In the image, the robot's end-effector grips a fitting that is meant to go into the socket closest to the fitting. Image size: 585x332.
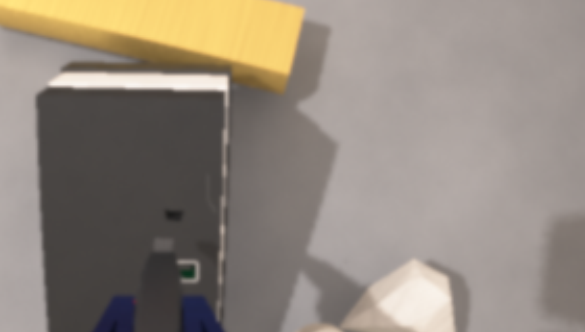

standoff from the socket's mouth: 16 mm
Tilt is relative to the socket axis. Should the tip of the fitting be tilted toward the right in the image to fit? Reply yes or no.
yes
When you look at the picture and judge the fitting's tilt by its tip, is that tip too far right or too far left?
The tip is too far left.
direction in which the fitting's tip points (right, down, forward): [0.03, -0.20, 0.98]
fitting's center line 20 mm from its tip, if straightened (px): [155, 278]
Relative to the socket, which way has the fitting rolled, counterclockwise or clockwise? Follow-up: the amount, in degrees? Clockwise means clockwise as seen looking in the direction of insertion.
Hard to tell from this view: probably between 5° clockwise and 26° counterclockwise. A closer look or another angle would help.
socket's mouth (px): [174, 215]
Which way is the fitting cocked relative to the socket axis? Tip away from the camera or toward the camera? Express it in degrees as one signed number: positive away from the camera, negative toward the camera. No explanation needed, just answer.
1
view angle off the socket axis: 21°
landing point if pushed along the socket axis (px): [169, 219]
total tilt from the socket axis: 4°
